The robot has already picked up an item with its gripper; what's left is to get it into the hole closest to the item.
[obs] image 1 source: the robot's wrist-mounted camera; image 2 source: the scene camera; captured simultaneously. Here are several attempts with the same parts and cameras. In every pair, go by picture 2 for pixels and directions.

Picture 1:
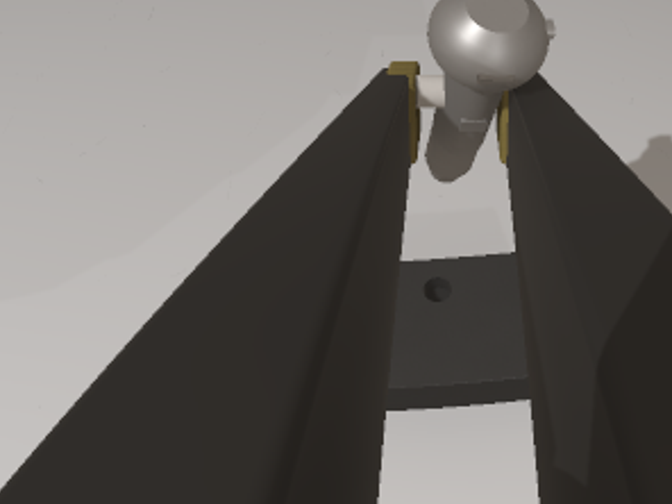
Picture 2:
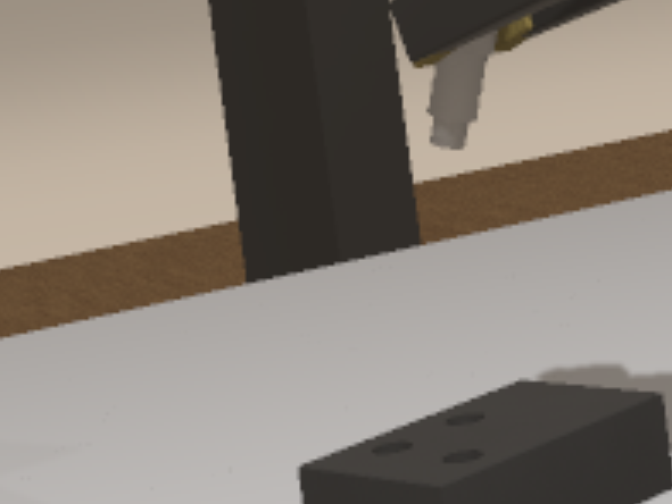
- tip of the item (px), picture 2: [447, 145]
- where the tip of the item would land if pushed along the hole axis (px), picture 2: [482, 413]
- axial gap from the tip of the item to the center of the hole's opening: 62.3 mm

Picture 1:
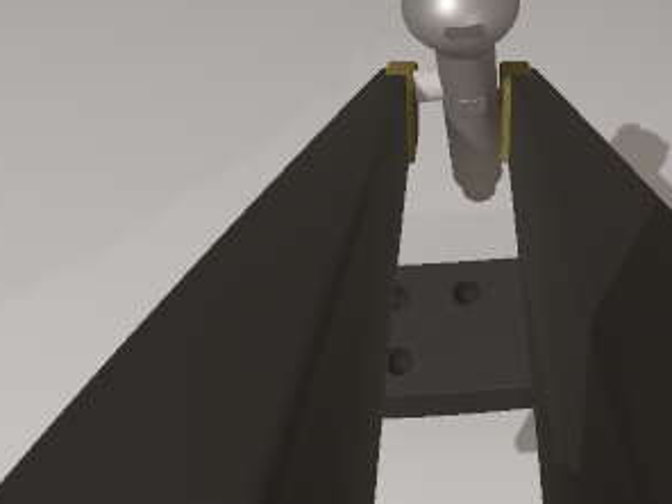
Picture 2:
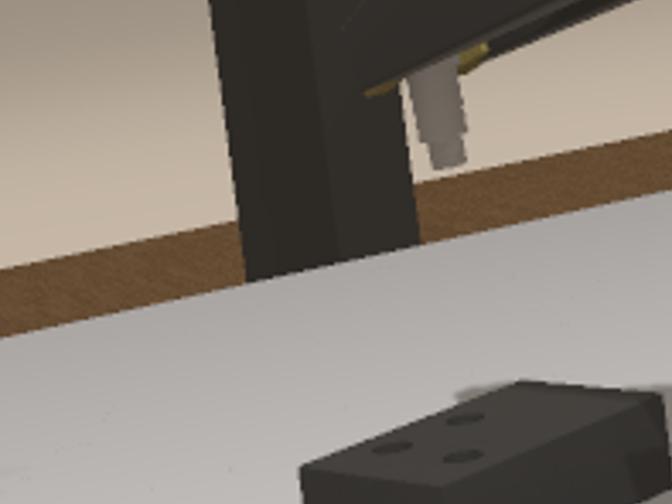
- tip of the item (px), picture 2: [449, 165]
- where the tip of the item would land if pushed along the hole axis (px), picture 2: [483, 417]
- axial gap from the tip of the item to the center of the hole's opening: 58.3 mm
